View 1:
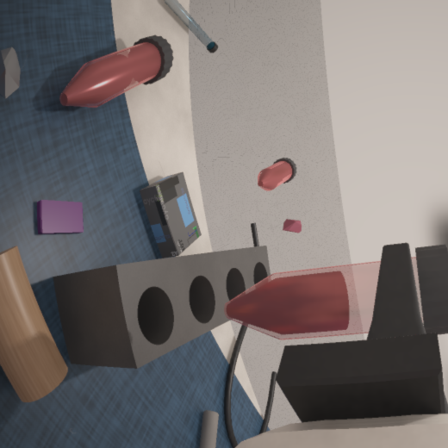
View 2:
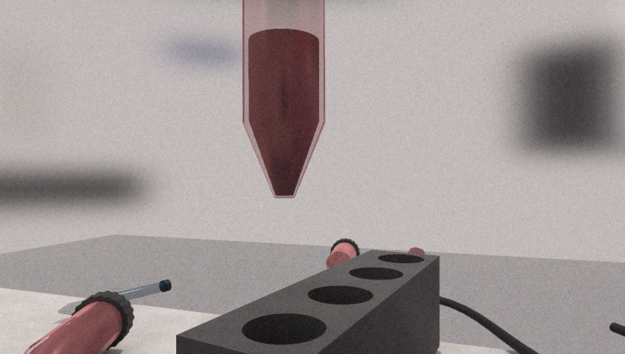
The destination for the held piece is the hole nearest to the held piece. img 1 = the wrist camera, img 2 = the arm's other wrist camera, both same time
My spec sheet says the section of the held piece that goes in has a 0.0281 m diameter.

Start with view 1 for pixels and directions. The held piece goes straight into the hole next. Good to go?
Yes. It's lined up and straight, so slide it straight in.

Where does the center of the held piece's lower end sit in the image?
x=228, y=310

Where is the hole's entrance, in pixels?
x=156, y=315

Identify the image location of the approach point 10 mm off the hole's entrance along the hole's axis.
x=171, y=314

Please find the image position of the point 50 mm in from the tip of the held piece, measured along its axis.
x=335, y=301

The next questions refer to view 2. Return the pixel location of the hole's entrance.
x=284, y=327

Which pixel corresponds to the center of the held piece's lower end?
x=284, y=197

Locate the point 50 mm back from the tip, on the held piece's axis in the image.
x=283, y=50

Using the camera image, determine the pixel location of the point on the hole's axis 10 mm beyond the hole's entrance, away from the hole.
x=284, y=298

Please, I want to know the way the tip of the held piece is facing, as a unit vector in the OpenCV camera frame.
[0.00, 1.00, 0.00]

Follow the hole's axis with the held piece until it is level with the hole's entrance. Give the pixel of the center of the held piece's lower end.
x=284, y=327

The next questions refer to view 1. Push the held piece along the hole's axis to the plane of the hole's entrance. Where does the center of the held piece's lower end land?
x=156, y=315
